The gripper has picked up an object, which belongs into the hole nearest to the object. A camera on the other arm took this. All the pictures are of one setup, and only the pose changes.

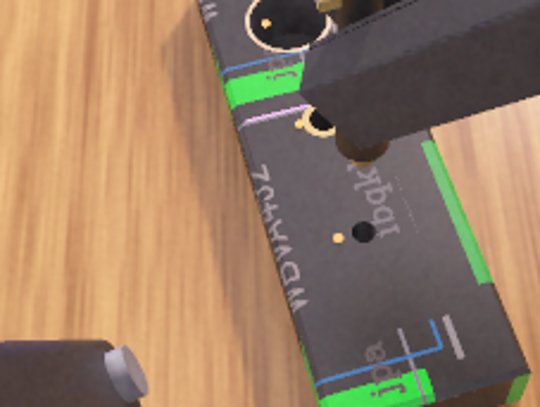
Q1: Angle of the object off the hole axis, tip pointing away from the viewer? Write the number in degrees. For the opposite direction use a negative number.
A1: 0

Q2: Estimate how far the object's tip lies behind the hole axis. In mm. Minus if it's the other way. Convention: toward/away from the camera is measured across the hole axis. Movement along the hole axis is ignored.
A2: 0
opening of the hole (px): [364, 232]
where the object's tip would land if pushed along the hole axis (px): [364, 232]

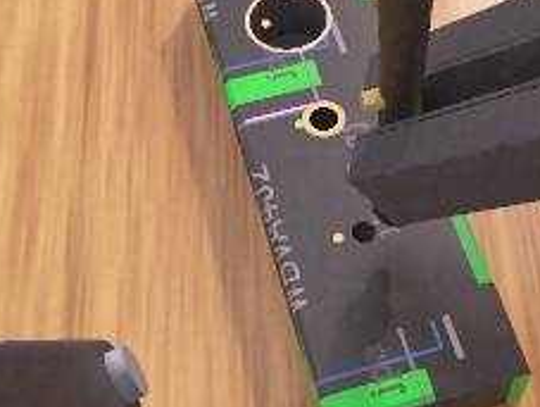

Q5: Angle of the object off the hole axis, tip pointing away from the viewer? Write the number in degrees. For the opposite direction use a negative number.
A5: +2

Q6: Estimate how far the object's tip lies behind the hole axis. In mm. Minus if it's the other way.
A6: -1
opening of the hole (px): [364, 232]
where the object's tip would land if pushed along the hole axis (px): [395, 237]

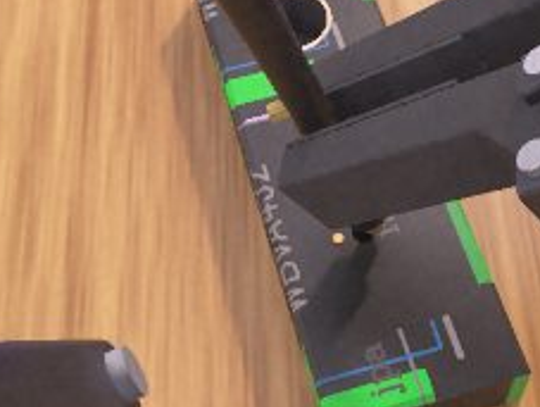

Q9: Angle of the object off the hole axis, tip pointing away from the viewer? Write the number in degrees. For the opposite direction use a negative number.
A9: -2

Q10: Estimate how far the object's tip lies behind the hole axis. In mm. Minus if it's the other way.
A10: 0
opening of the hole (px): [364, 232]
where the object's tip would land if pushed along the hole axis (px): [375, 232]

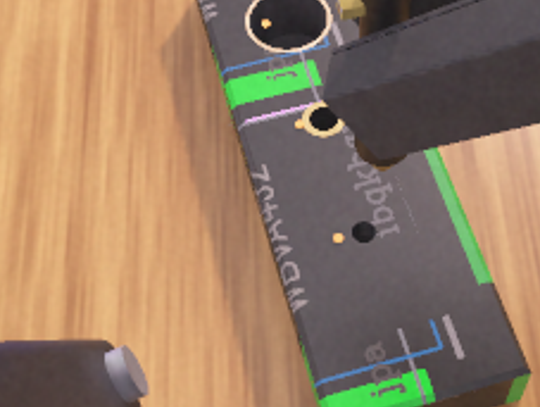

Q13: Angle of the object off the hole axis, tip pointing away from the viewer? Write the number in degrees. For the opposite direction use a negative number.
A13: +3

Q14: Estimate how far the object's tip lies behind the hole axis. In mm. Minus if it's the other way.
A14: -4
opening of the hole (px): [364, 232]
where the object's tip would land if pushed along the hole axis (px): [381, 247]

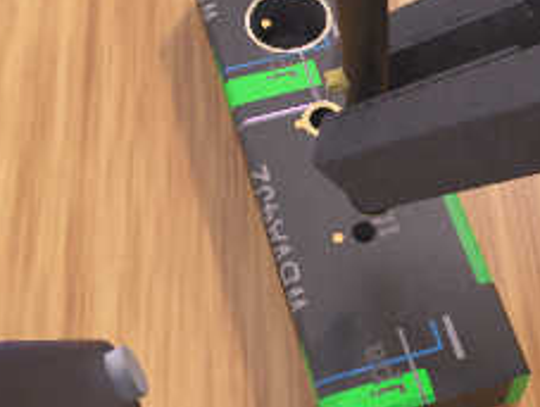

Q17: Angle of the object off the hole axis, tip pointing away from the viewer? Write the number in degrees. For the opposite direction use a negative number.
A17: +2

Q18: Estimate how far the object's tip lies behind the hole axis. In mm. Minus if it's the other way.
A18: -2
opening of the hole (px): [364, 232]
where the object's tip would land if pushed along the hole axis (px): [374, 242]

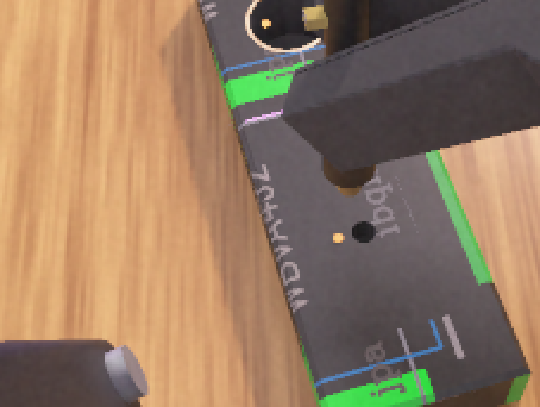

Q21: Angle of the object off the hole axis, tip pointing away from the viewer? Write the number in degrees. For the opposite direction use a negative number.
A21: -5

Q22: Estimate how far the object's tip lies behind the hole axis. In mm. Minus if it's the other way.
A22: -3
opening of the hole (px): [364, 232]
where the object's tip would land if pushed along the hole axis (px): [351, 243]

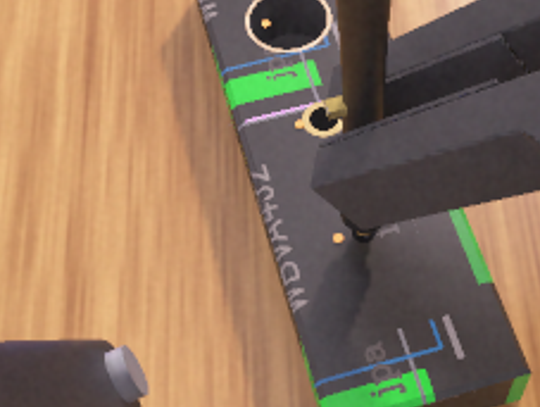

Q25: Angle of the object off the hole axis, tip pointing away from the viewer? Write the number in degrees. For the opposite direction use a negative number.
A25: 0

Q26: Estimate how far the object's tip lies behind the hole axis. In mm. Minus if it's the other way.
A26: 0
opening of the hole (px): [364, 232]
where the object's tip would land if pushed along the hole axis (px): [364, 232]

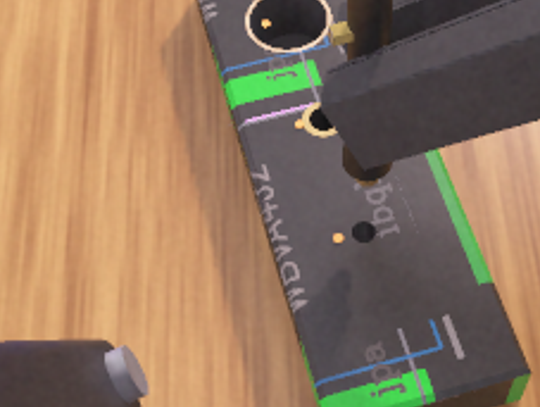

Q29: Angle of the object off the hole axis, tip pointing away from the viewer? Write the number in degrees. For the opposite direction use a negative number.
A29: -2

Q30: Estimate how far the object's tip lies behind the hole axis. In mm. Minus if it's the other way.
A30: +5
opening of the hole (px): [364, 232]
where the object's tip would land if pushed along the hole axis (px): [367, 211]
